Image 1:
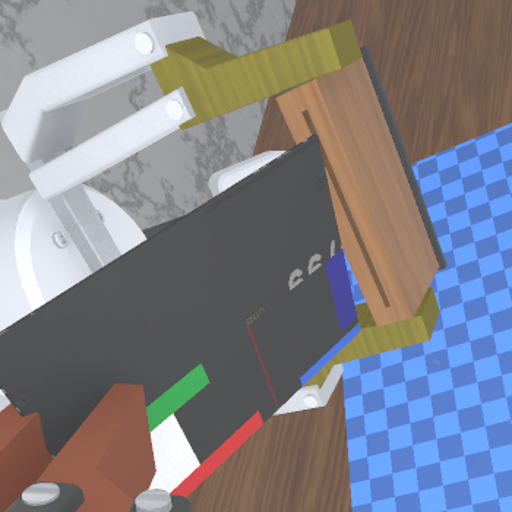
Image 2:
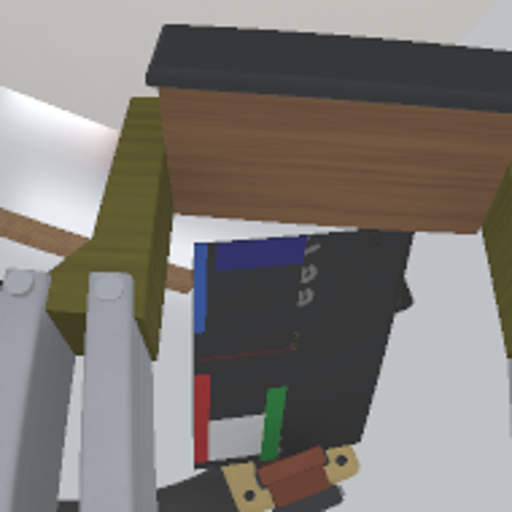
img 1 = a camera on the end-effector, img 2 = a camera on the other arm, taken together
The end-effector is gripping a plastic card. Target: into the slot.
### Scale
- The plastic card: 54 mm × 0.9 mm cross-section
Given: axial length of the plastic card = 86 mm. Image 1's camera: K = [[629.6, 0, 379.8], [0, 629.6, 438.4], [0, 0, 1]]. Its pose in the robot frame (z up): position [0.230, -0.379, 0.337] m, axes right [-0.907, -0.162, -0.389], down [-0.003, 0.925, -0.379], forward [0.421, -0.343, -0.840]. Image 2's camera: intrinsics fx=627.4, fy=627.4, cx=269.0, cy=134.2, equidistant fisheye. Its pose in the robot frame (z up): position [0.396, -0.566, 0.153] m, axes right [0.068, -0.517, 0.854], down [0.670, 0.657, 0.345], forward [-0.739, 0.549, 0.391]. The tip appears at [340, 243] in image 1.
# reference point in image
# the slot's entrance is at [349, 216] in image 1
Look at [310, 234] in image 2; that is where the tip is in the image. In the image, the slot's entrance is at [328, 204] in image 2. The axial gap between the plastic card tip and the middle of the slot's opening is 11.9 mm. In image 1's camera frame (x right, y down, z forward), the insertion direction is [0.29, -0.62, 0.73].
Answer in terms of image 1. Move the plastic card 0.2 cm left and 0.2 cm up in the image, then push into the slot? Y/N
No. Tilt the plastic card's rear end 18 deg right and 9 deg up in the image, pivoting on its tip. Turn it 17 deg counterclockwise, as seen from its rear end. Then make that move, and push it straight in.

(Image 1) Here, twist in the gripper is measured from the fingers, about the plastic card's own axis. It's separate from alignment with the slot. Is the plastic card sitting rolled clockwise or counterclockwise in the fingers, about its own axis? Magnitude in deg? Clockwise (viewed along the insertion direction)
Counterclockwise, 14 deg

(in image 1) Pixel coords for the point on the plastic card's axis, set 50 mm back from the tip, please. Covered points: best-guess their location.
[200, 356]

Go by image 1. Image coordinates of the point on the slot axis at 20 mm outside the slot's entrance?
[323, 246]

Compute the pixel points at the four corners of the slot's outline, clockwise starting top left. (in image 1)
[303, 114], [308, 112], [389, 304], [384, 305]

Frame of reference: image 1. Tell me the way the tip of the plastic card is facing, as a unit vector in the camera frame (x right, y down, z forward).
[0.56, -0.64, 0.52]

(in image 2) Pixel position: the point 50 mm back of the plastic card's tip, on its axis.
[290, 382]

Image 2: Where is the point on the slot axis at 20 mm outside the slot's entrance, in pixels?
[319, 256]

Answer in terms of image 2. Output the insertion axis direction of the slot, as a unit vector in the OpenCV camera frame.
[0.03, -0.71, -0.71]

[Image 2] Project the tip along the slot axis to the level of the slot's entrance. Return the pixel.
[315, 202]

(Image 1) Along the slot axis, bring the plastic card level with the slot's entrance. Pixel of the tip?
[355, 226]
